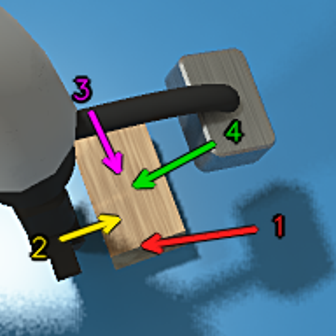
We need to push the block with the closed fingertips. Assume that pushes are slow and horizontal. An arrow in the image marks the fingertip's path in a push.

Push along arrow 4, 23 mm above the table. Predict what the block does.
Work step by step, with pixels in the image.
The push goes from (212, 144) to (136, 184).
In the image, it goes mostly left.
The center of mass is at (128, 193). Projected to the push's height, it's at (127, 189).
The push's line passes through the center of mass.
Pushing left, through the center of mass, slides it with almost no turn.
Answer: It slides along with almost no turn.
